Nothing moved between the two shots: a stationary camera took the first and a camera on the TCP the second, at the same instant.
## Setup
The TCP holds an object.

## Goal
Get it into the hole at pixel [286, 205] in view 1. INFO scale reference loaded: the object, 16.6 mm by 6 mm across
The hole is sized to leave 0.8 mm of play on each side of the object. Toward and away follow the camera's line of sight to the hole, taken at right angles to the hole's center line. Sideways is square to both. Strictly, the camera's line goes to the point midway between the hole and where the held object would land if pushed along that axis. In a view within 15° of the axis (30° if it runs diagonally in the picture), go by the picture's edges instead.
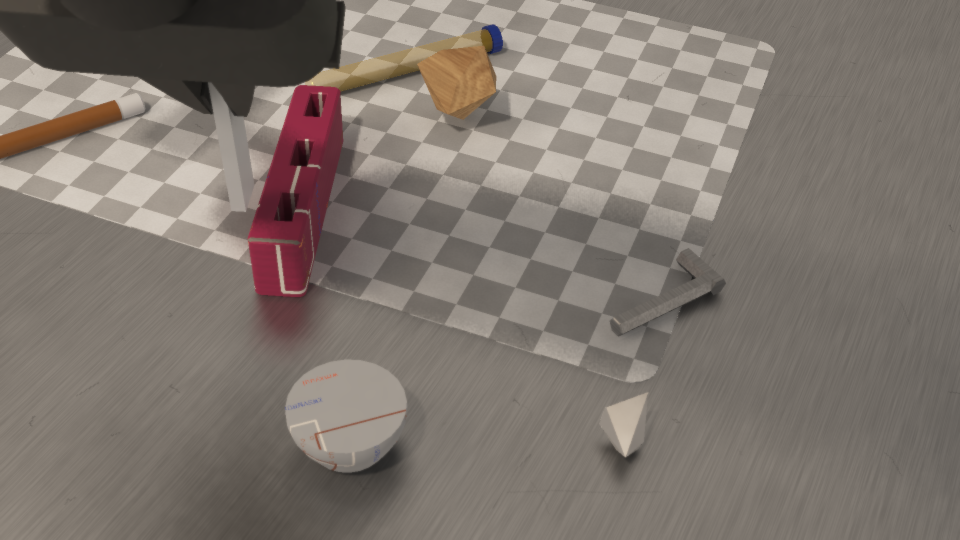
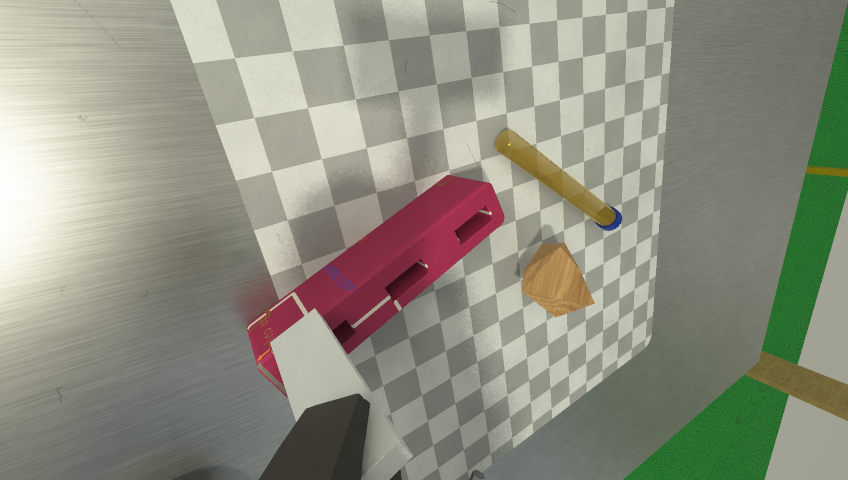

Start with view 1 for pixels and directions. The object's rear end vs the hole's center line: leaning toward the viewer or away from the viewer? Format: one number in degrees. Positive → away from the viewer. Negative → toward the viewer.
-1

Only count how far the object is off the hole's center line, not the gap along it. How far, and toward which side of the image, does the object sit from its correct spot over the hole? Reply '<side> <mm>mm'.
left 17.1mm
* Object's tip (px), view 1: (243, 198)
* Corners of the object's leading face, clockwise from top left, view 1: (240, 184), (254, 185), (246, 212), (231, 211)
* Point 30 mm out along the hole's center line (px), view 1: (280, 147)
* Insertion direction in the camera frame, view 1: [-0.04, 0.72, 0.69]
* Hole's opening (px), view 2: (331, 343)
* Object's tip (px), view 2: (298, 330)
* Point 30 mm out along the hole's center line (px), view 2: (362, 391)
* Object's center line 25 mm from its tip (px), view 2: (318, 372)
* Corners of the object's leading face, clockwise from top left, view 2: (269, 342), (314, 307), (324, 320), (281, 354)
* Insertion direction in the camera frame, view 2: [-0.52, -0.24, 0.82]
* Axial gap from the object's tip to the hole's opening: 6.6 mm
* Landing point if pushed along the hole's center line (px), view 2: (293, 322)
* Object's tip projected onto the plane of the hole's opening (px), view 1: (244, 210)

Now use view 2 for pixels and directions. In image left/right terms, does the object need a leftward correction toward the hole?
No

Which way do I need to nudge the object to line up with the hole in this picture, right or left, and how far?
Right, 7.0 mm
